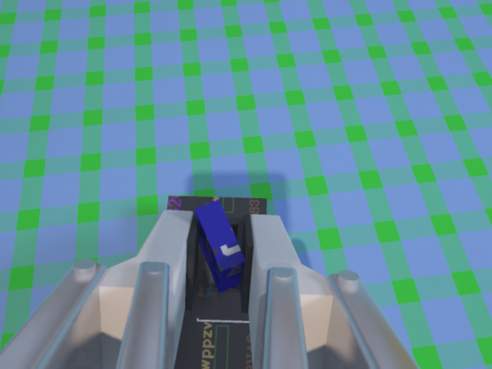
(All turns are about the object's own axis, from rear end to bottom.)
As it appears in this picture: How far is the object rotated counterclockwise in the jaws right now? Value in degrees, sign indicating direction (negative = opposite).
25

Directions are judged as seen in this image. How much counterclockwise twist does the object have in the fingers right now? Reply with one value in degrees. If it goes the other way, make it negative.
25

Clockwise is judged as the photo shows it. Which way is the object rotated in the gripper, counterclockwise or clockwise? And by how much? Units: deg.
counterclockwise, 25°
